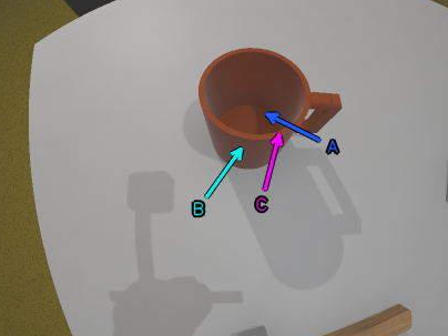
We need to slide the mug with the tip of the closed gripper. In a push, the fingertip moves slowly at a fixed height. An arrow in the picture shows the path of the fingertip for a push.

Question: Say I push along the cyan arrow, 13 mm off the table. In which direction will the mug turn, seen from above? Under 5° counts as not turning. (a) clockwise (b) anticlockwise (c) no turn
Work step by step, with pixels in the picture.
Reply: The push goes from (207, 196) to (240, 149).
In the picture, it goes mostly up.
The center of mass is at (258, 119). Projected to the push's height, it's at (255, 130).
The push's line passes through the center of mass.
Pushing up, through the center of mass, slides it with almost no turn.
Answer: c
